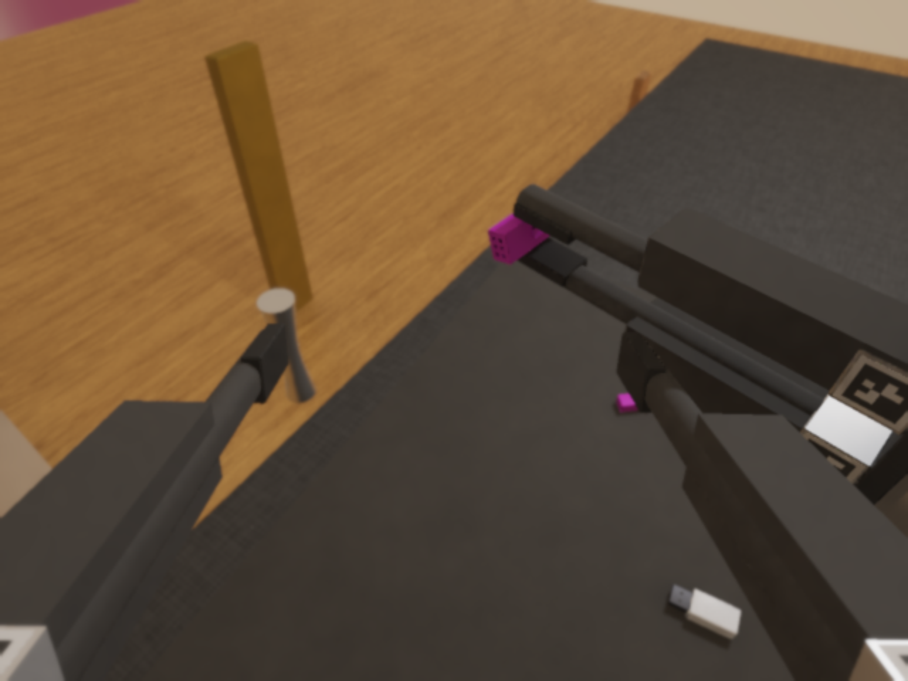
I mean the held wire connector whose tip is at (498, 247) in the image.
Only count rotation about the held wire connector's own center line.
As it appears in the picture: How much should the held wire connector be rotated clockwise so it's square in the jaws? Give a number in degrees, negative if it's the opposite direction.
16
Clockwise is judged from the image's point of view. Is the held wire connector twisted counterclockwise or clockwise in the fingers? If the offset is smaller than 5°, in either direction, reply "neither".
Counterclockwise
